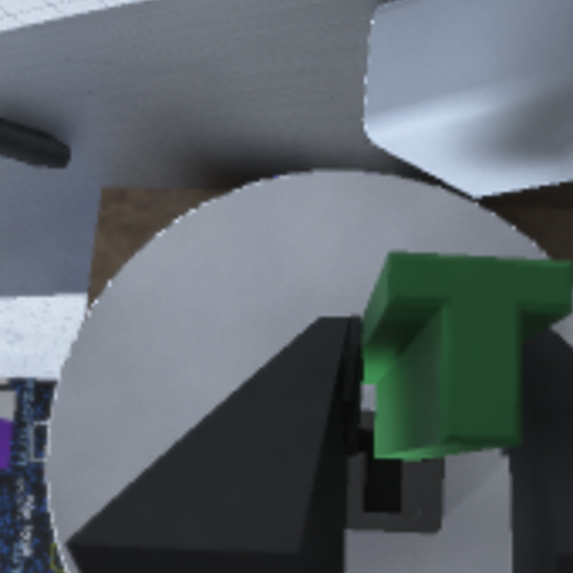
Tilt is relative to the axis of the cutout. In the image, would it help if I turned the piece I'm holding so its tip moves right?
Yes
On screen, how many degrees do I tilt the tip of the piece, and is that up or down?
2°, down
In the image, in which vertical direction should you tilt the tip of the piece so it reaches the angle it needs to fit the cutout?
Down
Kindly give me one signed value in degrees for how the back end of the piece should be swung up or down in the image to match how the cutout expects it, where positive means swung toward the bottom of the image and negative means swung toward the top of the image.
-2°
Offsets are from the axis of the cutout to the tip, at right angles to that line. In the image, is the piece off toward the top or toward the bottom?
Top
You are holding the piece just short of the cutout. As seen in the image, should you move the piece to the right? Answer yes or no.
No
